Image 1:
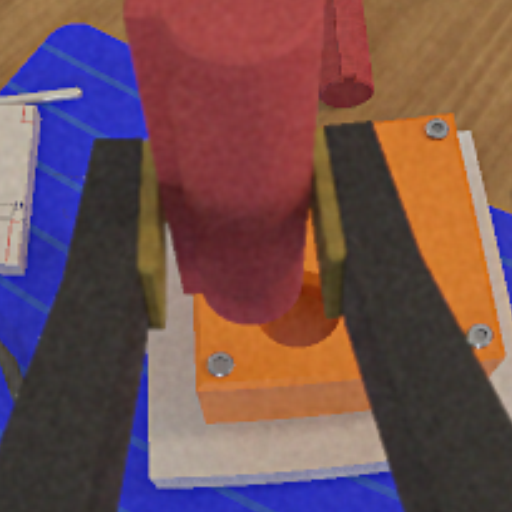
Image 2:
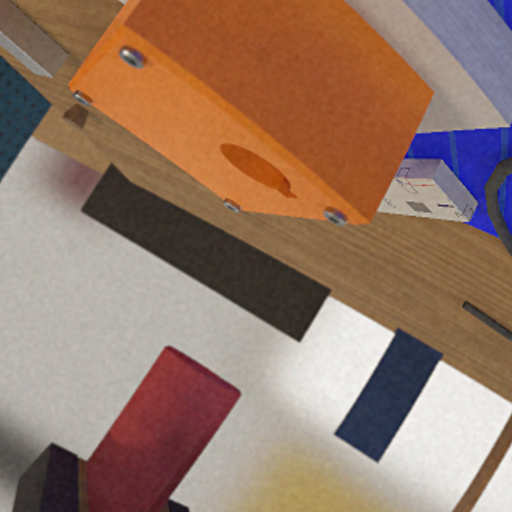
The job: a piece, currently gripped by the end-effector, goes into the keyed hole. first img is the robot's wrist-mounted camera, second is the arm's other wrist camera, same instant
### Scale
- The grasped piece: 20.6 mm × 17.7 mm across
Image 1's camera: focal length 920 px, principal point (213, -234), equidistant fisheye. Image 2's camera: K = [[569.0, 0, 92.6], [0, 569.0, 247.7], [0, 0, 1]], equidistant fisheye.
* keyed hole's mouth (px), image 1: (298, 308)
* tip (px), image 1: (251, 280)
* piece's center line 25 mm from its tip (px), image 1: (248, 225)
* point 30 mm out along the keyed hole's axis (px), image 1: (302, 260)
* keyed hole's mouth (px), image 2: (255, 167)
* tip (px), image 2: (200, 365)
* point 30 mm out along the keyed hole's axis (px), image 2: (186, 278)
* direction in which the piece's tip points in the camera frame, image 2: [0.54, -0.84, 0.01]
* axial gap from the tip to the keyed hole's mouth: 44.4 mm
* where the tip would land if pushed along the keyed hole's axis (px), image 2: (306, 194)
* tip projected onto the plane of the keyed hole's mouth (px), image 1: (254, 347)

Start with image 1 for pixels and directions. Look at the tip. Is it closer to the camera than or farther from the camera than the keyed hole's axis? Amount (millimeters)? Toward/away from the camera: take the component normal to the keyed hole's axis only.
9.7 mm closer

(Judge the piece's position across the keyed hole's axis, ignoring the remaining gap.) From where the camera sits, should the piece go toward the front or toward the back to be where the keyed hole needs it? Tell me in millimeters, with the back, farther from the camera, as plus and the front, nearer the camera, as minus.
+9.7 mm
